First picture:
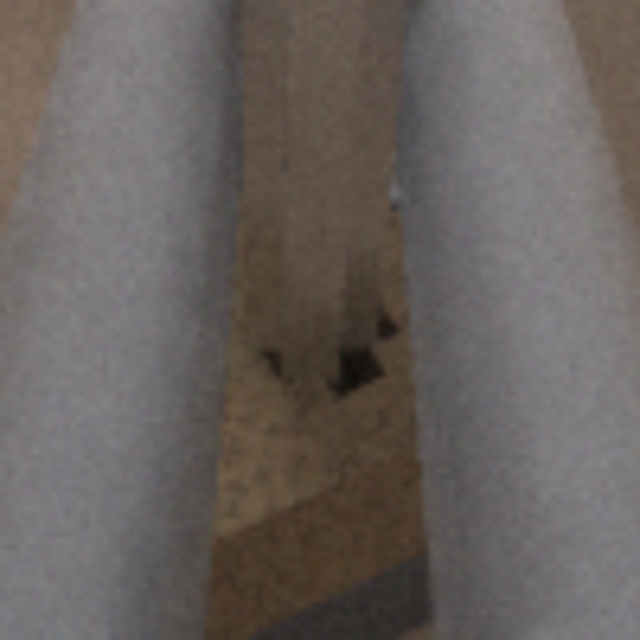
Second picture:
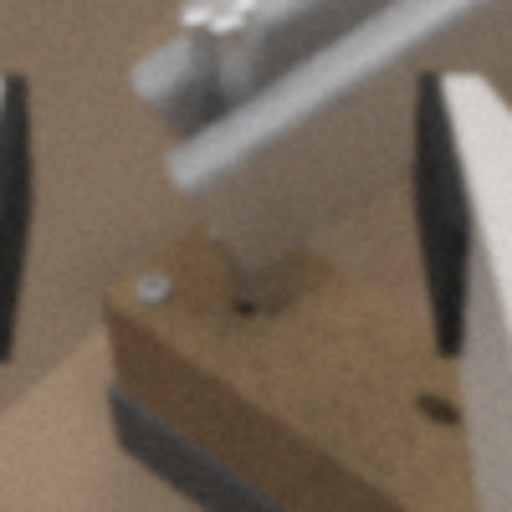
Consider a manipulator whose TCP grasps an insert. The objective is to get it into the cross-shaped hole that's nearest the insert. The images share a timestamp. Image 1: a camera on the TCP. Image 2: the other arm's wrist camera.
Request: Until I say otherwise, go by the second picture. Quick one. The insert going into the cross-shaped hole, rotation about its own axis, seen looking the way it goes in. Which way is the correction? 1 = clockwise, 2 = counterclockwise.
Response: 2
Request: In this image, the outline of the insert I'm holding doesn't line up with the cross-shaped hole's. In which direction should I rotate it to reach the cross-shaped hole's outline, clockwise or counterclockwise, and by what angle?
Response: Counterclockwise, 29°.
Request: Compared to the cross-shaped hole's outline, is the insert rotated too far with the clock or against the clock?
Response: with
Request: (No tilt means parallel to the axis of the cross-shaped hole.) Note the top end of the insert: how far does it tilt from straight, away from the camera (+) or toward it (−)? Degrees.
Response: 2°
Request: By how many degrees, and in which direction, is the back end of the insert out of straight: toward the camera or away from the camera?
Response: 2°, away from the camera
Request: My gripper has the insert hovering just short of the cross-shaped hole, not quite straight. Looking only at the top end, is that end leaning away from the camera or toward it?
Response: Away from the camera.
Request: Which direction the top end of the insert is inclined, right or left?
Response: It is inclined to the left.
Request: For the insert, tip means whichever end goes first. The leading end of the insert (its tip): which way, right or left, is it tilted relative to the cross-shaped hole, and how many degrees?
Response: Right, 2°
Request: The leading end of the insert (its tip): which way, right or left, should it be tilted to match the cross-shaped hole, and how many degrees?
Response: Left, 2°
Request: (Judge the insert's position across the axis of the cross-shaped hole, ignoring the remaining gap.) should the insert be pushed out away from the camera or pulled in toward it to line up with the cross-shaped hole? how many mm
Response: pushed out away from the camera, 1.2 mm
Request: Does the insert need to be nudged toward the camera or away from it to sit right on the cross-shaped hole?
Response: Away from it
